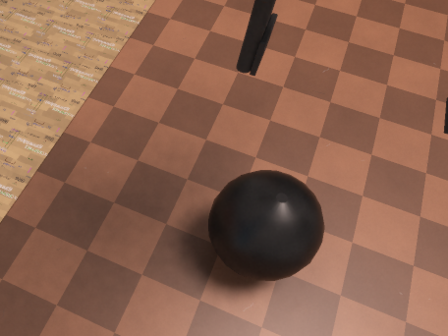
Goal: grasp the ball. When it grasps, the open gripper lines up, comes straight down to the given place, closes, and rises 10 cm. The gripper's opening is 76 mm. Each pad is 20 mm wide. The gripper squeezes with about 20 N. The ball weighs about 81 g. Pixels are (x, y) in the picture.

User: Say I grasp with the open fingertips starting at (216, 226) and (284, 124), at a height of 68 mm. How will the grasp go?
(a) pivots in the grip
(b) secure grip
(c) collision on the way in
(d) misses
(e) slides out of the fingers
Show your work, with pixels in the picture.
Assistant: Way in: clear.
Between the pads: nothing. They close 6 mm short of it.
Answer: d
